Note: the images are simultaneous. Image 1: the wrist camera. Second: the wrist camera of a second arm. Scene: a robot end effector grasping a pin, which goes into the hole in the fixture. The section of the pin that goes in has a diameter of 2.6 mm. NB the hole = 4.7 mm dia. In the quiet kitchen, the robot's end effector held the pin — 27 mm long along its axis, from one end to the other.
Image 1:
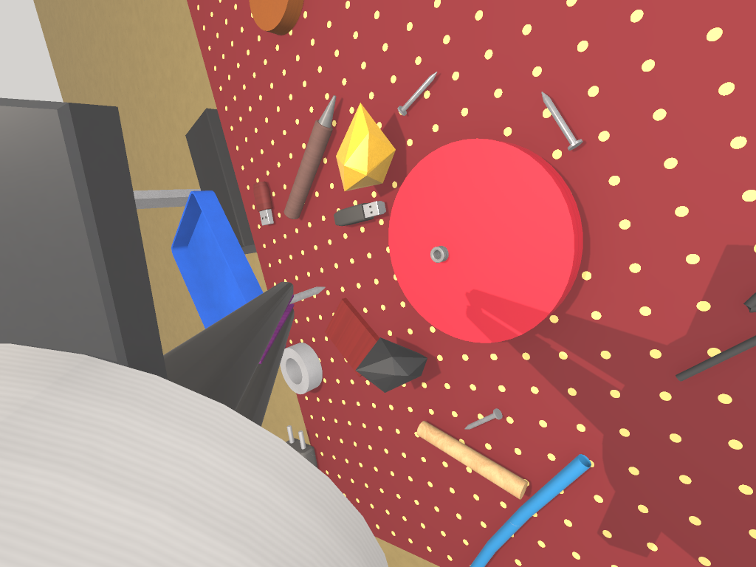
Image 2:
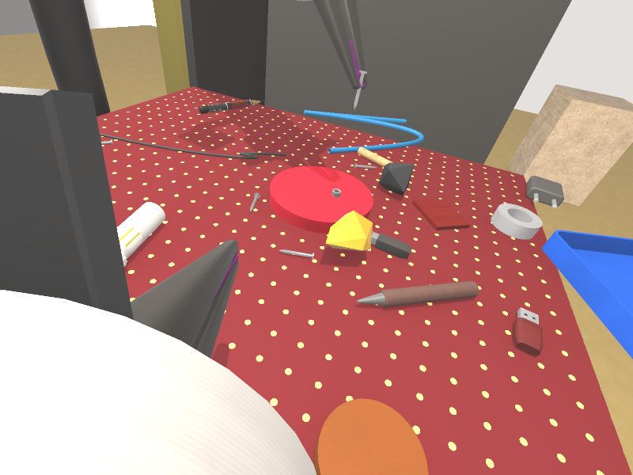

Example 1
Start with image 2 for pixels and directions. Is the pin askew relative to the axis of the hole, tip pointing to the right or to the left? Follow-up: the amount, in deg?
left, 1.4°

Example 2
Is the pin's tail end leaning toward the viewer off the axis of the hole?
no

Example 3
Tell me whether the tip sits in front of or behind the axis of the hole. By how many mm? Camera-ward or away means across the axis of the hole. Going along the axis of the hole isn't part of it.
behind, 1 mm

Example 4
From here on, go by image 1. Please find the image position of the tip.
[324, 287]

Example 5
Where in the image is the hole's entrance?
[436, 255]

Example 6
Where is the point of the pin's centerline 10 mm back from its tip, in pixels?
[303, 295]

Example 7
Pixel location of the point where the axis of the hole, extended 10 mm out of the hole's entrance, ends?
[425, 258]

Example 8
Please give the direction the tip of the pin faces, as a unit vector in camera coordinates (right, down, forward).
[0.66, -0.27, 0.70]

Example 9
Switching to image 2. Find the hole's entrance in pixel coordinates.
[337, 190]

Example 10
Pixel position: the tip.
[354, 109]

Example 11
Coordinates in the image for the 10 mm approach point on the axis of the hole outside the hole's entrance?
[339, 181]

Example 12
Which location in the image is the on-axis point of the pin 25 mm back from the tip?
[362, 74]

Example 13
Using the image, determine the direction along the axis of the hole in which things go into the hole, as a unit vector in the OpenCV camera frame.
[-0.13, 0.76, 0.64]

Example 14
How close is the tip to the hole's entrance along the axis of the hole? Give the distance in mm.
75 mm

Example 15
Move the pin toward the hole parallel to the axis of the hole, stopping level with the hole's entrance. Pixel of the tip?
[336, 190]

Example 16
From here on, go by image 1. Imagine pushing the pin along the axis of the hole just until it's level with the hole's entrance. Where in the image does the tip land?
[437, 255]

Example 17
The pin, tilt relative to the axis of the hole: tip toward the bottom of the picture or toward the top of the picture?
up
